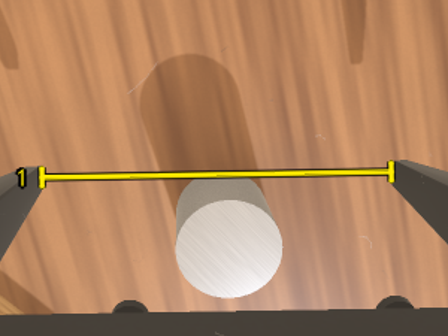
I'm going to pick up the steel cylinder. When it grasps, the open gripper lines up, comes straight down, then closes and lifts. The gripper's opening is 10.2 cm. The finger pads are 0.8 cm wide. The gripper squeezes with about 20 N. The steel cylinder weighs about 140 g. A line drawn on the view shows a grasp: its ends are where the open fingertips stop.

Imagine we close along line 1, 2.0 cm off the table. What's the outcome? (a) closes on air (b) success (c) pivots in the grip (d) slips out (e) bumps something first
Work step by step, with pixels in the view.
Open fingertips: [42, 177] and [391, 171]
Way in: clear.
Between the pads: nothing. They close 0.2 cm to the side of it.
Answer: a
